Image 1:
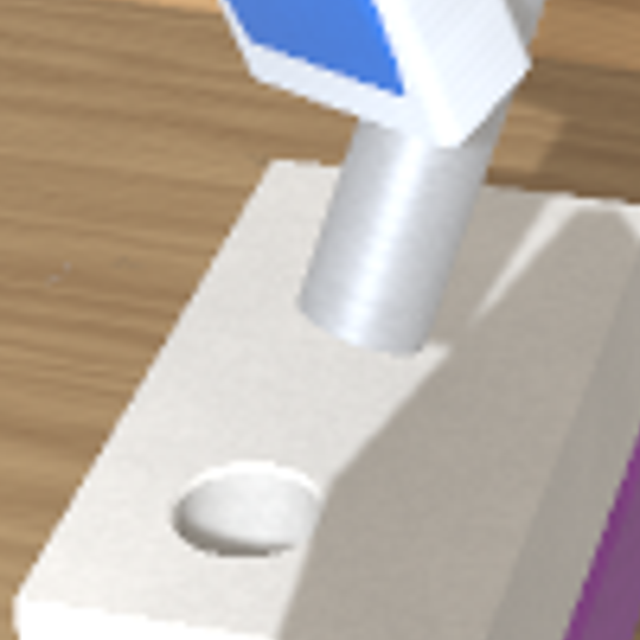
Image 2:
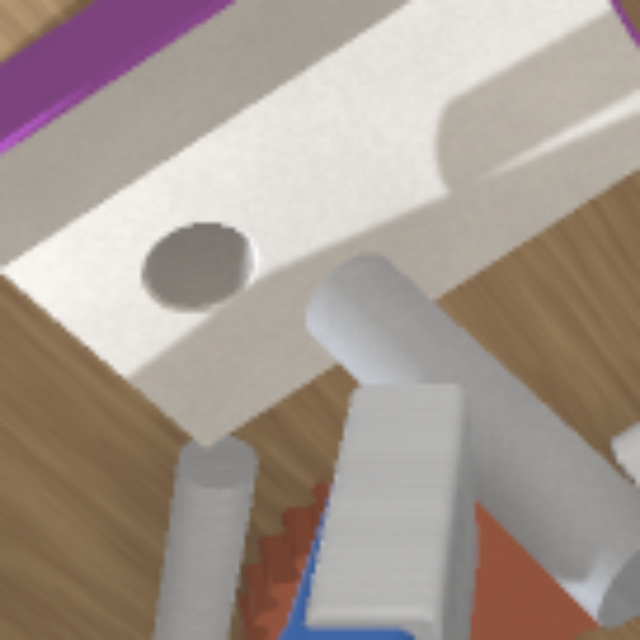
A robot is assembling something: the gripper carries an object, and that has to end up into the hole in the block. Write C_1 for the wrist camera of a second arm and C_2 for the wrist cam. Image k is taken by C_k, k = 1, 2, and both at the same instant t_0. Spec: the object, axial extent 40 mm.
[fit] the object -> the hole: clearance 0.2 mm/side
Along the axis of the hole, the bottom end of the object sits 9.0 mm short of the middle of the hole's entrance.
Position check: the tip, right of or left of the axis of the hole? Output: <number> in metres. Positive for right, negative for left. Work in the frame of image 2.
0.0124

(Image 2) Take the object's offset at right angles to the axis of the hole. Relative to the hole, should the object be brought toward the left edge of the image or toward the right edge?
It should be brought toward the left edge.

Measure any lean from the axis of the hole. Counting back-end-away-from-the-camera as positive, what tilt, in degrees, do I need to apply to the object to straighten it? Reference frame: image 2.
-8 degrees

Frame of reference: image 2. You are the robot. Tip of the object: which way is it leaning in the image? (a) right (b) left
b

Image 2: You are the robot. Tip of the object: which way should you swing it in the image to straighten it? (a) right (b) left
a
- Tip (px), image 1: [361, 323]
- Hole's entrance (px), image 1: [247, 509]
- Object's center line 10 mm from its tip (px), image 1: [405, 194]
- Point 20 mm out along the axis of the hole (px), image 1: [237, 263]
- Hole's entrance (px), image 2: [201, 268]
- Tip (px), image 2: [350, 297]
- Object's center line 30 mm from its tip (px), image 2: [561, 500]
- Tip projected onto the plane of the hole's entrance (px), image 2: [330, 237]
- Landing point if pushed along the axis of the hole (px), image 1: [364, 430]
